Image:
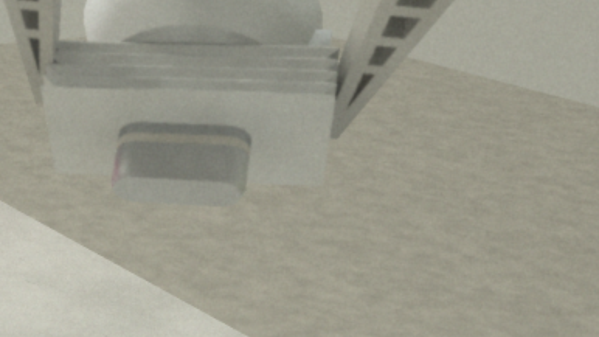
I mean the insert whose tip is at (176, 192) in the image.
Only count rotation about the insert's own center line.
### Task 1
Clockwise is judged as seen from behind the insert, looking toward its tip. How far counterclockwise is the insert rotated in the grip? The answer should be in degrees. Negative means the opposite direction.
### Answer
-8
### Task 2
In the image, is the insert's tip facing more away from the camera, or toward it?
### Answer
Toward
